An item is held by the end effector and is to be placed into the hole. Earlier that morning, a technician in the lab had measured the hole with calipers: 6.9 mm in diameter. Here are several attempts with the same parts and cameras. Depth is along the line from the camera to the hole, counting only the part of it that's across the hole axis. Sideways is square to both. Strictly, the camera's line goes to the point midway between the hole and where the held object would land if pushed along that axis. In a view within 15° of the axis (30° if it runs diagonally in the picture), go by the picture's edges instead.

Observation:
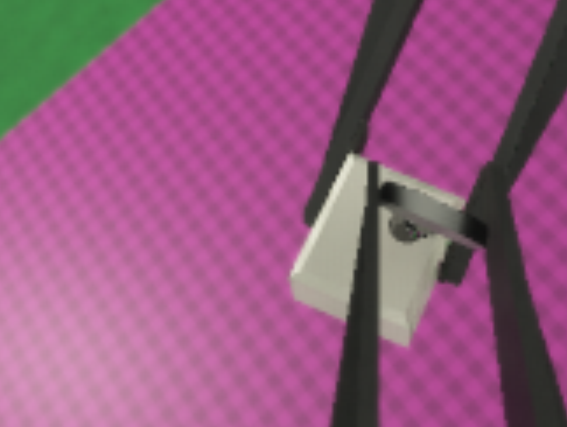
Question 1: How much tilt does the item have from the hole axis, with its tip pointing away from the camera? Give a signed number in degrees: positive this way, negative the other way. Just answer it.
15.7

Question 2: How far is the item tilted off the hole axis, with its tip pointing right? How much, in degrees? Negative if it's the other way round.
-6.3
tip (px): [420, 222]
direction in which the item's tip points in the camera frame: [-0.09, 0.14, 0.99]

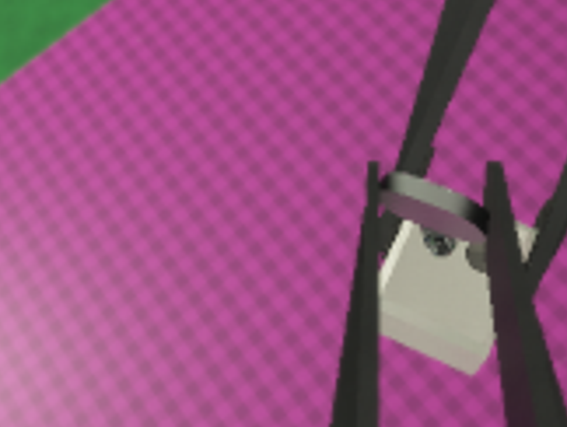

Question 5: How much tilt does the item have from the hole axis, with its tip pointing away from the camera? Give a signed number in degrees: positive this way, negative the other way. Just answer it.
6.8

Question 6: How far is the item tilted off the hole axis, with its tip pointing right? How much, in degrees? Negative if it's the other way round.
10.6
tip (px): [440, 242]
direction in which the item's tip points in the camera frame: [0.11, 0.40, 0.91]

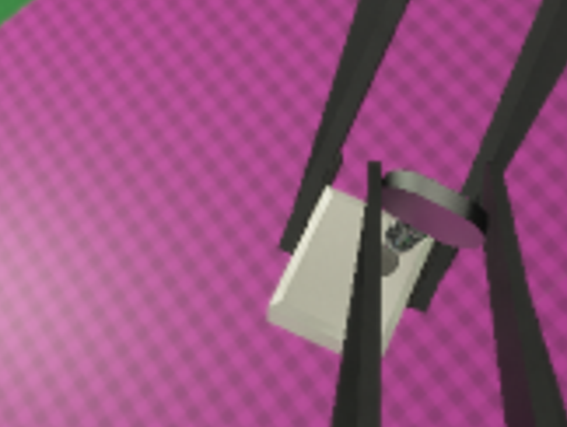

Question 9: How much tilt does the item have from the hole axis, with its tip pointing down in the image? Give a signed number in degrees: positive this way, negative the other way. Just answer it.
0.4

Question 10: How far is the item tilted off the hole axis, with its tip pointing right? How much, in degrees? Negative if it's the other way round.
-12.1
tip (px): [399, 237]
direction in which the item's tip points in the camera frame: [-0.29, 0.34, 0.90]

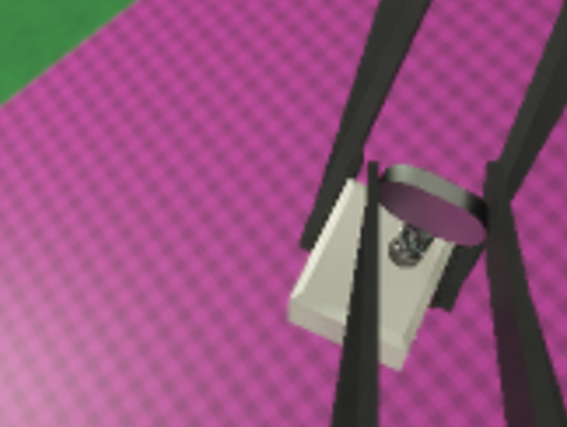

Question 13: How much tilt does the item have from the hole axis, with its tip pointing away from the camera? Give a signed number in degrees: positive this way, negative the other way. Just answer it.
-3.4

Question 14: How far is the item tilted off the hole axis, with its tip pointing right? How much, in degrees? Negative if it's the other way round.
-4.7
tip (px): [411, 246]
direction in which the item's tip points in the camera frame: [-0.18, 0.46, 0.87]
